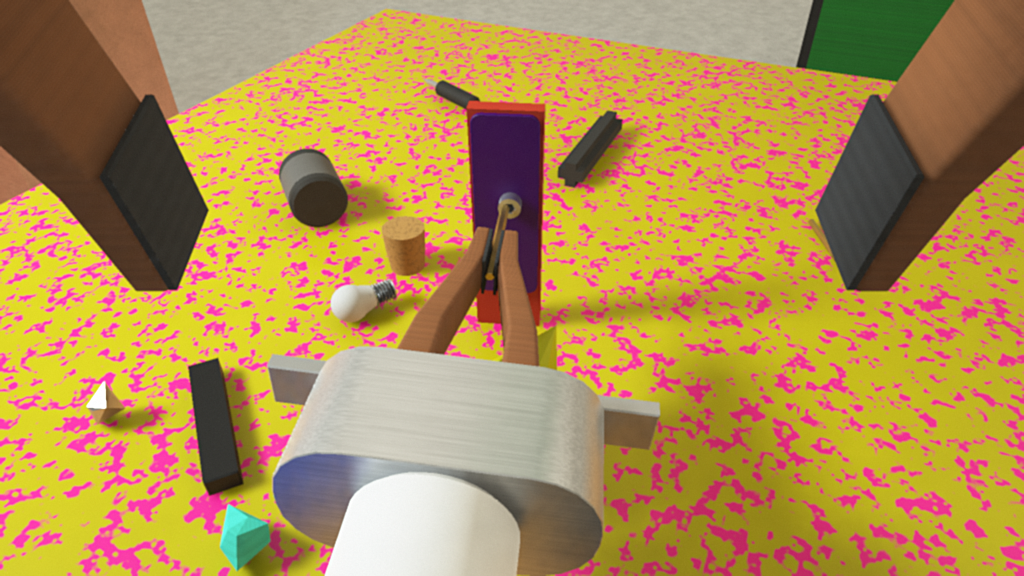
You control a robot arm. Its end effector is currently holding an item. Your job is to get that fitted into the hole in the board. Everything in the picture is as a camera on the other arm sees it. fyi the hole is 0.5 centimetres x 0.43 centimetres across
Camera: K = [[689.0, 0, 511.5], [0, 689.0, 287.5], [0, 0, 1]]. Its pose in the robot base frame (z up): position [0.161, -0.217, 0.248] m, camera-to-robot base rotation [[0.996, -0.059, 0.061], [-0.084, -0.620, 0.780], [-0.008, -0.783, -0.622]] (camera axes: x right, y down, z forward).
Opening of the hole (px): (509, 208)
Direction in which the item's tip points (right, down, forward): [0.11, -0.62, 0.78]
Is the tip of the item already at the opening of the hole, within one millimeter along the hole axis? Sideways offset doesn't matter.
Yes
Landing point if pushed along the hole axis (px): (505, 207)
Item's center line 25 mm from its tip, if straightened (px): (498, 238)
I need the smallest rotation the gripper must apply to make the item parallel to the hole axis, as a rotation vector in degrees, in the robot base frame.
[0, 0, 0]
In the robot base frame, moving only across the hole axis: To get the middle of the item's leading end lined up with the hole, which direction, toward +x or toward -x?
+x
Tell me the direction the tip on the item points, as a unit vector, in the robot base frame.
[0.19, 0.98, 0.00]
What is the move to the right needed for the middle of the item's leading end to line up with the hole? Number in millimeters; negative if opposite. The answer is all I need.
+2.0
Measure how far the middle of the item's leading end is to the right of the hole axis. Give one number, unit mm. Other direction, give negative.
-2.0
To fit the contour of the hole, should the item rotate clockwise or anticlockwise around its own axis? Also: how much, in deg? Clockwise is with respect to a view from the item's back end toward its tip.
Can't tell exactly from this view: probably between 10° clockwise and 21° anticlockwise. A closer look or another angle would help.
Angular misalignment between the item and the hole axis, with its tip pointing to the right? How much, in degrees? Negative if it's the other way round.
0
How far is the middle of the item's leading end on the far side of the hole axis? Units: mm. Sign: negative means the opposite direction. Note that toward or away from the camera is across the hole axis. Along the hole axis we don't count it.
-0.2
